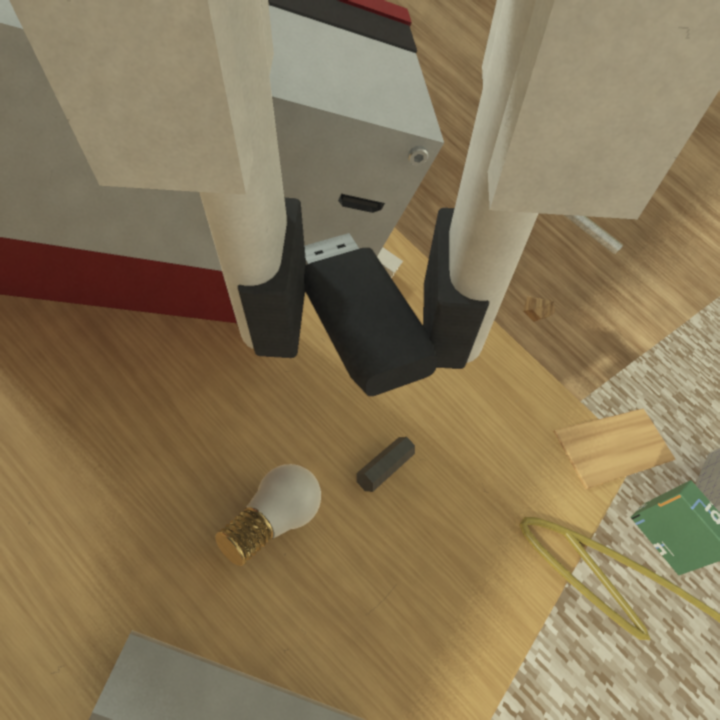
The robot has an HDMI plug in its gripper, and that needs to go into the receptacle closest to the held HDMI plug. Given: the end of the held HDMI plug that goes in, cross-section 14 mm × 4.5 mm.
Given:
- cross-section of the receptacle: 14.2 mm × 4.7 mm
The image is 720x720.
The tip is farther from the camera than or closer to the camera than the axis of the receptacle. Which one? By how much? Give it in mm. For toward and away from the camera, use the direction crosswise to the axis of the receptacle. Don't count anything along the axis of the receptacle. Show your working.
Tip at (324, 246), receptacle at (360, 204)
Gap along the axis ≈ 23.6 mm
Pushed straight in, it lands at (316, 185)
Its miss has a component of 25.9 px closer to the camera
Scale that way ≈ 2.61 px/mm
Offset = 25.9 / 2.61 = 9.9 mm
So: 9.9 mm closer
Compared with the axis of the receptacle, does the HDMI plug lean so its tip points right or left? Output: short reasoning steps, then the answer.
Tip at (324, 246)
30 mm back along its center line: (370, 322)
If it were straight, that would be at (337, 338)
The difference has a component of 35.3 px right
At about 4.22 px/mm, that's 35.3 / 4.22 = 8.4 mm
Its back end leans asin(8.4 / 30) = 16° that way, so its tip points left
So: Left
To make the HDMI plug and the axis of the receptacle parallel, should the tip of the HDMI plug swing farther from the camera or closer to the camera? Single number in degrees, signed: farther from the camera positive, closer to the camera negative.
-5
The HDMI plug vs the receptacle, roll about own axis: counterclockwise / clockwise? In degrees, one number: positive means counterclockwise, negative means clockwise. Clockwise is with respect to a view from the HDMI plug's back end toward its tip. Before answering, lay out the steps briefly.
Across its tip, its midline runs from (299, 253) to (349, 239)
Matched to the receptacle, that would run from (300, 245) to (347, 246)
So it's rolled about 21° counterclockwise
So: +21
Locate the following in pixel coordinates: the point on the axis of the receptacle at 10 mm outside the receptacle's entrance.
(365, 228)
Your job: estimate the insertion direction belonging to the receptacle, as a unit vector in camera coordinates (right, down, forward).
[-0.13, -0.84, 0.53]
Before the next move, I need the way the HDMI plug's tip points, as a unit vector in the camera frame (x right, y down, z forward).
[-0.39, -0.71, 0.58]
